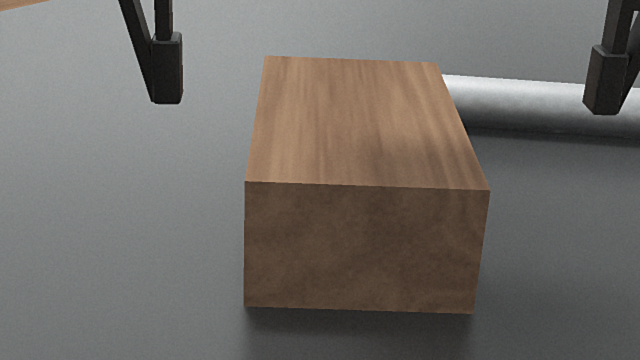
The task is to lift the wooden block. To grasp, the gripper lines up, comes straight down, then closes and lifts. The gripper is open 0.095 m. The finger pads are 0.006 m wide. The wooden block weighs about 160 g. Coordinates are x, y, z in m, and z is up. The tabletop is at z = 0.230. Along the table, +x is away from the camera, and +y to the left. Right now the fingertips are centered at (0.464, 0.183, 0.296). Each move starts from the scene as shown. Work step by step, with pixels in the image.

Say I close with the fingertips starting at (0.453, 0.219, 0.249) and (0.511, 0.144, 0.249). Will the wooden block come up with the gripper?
Open fingertips: (229, 295) and (492, 200)
Their height above the table: 0.019 m
Way in: clear.
The fingers overlap it by 0.019 m from their tips.
They meet a corner or a slope.
That's too steep for friction to hold.
Answer: No

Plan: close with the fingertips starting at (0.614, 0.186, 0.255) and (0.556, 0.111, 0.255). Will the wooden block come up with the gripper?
Open fingertips: (346, 71) and (565, 132)
Their height above the table: 0.025 m
Way in: clear.
The fingers overlap it by 0.013 m from their tips.
They meet a corner or a slope.
That's too steep for friction to hold.
Answer: No.

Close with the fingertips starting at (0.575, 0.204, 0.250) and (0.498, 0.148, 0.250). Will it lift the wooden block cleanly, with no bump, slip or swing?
Open fingertips: (299, 115) and (487, 218)
Their height above the table: 0.020 m
Way in: a finger hits the wooden block at (284, 65).
Answer: No.

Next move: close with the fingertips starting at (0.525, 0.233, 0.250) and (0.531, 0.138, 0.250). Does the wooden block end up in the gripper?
Open fingertips: (205, 166) and (500, 170)
Their height above the table: 0.020 m
Way in: clear.
The fingers overlap it by 0.018 m from their tips.
Width at the pads: 0.064 m
Once gripped, the pads press on it head-on.
Weight: about 160 g
Center of mass: (354, 166), 0.005 m horizontally from the middle of where it's gripped
The pads can hold that.
Answer: Yes

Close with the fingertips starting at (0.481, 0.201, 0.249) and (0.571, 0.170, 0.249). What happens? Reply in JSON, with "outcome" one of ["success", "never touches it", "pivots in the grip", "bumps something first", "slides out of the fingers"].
Open fingertips: (306, 241) and (394, 125)
Their height above the table: 0.019 m
Way in: a finger hits the wooden block at (319, 184).
Answer: {"outcome": "bumps something first"}
